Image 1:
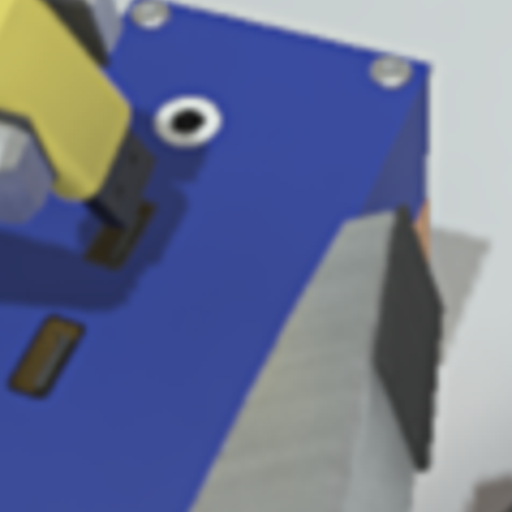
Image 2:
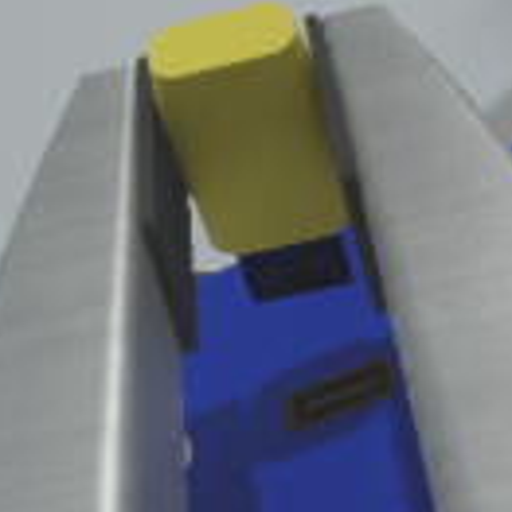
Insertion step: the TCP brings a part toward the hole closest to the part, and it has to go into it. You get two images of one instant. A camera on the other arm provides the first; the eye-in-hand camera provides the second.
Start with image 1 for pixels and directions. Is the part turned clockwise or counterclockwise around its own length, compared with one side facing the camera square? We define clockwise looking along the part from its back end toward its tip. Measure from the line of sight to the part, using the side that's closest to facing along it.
Counterclockwise
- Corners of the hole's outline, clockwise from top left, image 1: [123, 198], [152, 207], [117, 266], [87, 257]
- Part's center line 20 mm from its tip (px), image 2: [265, 175]
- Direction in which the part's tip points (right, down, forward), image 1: [0.34, 0.52, 0.79]
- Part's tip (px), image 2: [300, 280]
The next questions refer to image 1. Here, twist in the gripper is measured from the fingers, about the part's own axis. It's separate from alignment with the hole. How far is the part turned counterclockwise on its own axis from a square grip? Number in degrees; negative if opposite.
0
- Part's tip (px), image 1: [131, 193]
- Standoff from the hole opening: 13.8 mm
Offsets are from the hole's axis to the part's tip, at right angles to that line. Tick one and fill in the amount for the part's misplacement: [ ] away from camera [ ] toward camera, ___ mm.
Toward camera, 5.0 mm
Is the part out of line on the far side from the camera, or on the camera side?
On the camera side, 5.0 mm.
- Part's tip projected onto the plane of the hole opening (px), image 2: [353, 358]
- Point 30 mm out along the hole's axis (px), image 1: [91, 95]
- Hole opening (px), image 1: [120, 231]
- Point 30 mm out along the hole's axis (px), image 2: [216, 216]
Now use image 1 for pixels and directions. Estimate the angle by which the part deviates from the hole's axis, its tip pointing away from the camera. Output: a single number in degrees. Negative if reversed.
3
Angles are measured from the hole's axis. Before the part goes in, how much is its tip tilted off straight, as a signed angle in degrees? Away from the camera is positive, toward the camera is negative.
+3°
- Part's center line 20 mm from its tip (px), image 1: [64, 119]
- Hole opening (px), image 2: [338, 394]
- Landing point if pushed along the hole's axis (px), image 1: [143, 252]
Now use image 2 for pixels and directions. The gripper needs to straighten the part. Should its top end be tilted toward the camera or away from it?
away
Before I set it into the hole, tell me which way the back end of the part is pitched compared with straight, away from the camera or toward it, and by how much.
Toward the camera by 19°
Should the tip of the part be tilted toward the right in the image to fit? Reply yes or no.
yes
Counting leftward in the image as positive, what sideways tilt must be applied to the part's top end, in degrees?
9°
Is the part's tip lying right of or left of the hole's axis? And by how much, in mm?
3.9 mm right
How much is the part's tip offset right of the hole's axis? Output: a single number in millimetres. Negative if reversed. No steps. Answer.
3.9
